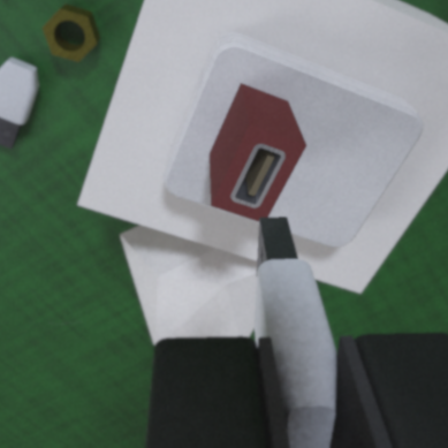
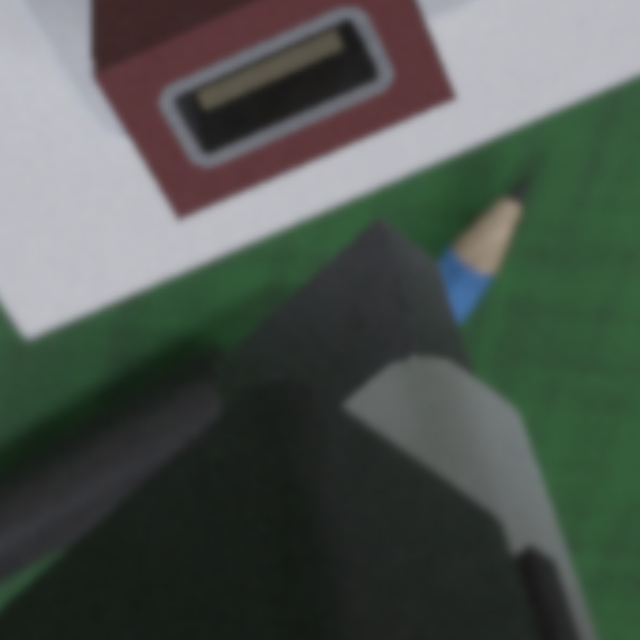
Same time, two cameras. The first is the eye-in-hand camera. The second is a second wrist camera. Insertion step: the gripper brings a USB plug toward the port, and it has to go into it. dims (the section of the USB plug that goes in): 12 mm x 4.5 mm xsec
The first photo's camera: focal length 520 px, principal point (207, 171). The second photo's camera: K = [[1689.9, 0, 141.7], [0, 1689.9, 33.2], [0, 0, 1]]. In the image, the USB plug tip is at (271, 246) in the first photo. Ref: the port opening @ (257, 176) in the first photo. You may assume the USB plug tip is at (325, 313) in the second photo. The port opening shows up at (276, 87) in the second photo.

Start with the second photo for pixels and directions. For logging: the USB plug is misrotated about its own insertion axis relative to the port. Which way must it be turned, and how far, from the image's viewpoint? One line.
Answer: clockwise 22 degrees

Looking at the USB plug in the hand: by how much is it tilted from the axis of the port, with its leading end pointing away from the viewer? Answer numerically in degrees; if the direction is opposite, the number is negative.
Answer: 0
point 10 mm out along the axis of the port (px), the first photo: (262, 203)
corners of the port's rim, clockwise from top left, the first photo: (258, 146), (282, 155), (256, 205), (233, 197)
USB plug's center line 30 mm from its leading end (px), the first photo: (303, 409)
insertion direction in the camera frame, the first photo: [-0.01, -0.48, 0.88]
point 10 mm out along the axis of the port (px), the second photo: (294, 173)
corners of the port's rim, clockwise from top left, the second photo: (169, 97), (351, 15), (383, 78), (204, 157)
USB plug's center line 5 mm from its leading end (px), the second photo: (338, 376)
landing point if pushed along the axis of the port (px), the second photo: (276, 88)
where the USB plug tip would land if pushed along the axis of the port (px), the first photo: (257, 176)
